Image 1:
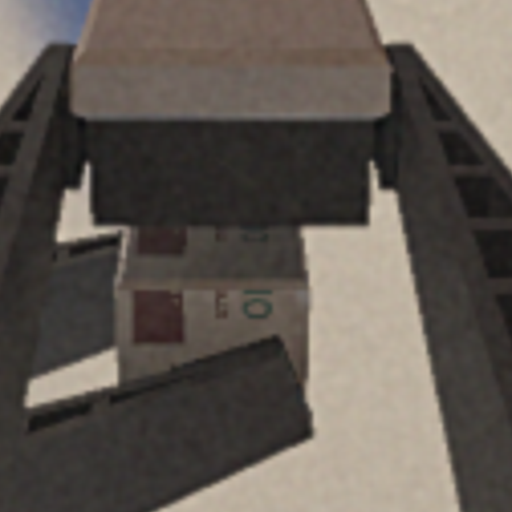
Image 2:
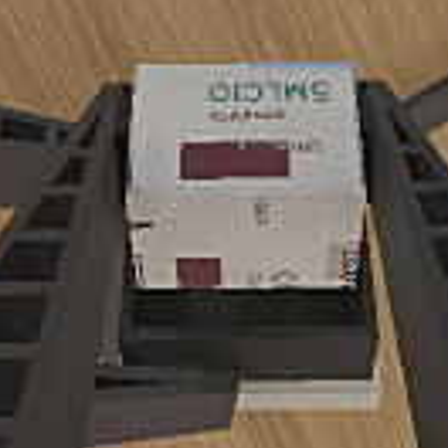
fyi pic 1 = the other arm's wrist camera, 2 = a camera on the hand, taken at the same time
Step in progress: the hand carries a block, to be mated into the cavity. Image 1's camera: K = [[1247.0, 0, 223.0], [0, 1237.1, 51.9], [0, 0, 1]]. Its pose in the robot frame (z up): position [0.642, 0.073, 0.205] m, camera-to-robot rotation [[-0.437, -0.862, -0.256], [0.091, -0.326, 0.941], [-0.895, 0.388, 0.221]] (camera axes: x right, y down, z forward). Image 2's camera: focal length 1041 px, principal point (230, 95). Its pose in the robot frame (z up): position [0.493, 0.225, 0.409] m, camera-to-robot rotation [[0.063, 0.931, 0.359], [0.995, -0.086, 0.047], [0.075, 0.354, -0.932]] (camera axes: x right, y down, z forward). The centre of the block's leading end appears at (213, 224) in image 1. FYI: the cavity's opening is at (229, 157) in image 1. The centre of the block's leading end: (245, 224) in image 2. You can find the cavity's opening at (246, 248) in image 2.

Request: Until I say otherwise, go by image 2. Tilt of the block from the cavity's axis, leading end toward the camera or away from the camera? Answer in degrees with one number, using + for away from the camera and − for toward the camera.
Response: 0
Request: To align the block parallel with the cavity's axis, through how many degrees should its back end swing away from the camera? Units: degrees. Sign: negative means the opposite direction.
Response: 0
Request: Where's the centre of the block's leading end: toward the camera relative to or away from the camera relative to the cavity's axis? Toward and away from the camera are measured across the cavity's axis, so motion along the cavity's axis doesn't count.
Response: Toward
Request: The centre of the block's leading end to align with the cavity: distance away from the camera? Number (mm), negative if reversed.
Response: 2.3
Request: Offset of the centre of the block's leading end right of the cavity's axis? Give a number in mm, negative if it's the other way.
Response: -0.2
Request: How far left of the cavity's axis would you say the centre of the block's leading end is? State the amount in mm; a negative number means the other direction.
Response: 0.2
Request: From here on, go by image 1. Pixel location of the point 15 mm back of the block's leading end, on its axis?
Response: (213, 314)
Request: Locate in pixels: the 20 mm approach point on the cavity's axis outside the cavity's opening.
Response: (229, 281)
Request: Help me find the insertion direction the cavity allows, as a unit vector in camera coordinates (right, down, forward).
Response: [0.00, -0.94, -0.34]
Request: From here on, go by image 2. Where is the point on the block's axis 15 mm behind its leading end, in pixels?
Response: (244, 167)
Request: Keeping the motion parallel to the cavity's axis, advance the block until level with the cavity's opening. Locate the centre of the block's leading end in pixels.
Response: (245, 259)
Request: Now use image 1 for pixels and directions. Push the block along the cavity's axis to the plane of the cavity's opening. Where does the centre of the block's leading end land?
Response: (213, 158)
